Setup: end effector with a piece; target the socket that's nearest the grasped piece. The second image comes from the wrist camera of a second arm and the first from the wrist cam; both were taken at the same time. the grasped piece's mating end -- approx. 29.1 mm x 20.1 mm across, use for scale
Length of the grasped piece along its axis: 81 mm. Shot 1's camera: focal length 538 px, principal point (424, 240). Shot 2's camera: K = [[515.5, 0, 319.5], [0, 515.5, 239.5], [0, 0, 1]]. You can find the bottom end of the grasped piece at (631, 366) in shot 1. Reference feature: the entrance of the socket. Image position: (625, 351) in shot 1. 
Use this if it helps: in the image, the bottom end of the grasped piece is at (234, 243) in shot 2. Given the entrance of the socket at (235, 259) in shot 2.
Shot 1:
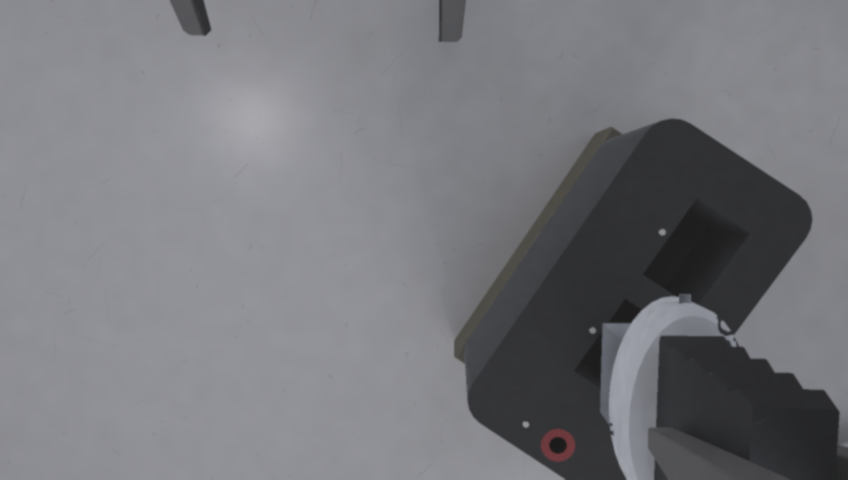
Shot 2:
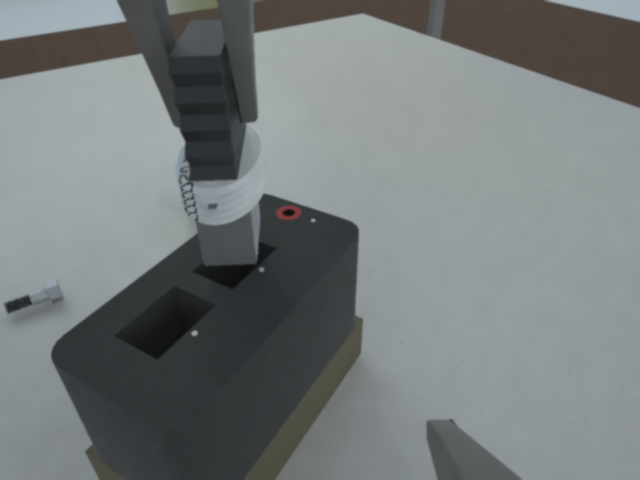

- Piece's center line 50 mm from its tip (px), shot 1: (704, 437)
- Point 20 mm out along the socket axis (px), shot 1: (646, 371)
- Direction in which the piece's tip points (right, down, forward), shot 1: [0.05, -0.09, 0.99]
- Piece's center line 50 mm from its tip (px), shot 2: (217, 128)
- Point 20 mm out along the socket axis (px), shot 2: (230, 219)
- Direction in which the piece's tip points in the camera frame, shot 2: [0.02, 0.80, 0.60]
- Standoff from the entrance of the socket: 6 mm
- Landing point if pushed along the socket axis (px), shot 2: (235, 254)
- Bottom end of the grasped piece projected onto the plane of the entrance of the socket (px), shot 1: (625, 361)
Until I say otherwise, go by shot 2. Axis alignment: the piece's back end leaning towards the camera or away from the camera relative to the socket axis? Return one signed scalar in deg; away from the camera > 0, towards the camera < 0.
0.5
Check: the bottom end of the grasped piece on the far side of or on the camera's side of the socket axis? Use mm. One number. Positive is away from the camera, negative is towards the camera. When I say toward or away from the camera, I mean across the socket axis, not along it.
3
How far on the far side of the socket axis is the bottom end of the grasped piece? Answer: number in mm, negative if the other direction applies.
3
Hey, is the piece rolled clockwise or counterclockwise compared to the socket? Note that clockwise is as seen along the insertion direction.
Counterclockwise
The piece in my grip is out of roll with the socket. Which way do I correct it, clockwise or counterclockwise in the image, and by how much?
Clockwise, by 33.3°.
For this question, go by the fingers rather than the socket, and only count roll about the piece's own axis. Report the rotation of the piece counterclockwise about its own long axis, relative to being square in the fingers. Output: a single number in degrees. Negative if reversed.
0.2
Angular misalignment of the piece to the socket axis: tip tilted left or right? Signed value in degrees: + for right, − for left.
0.5
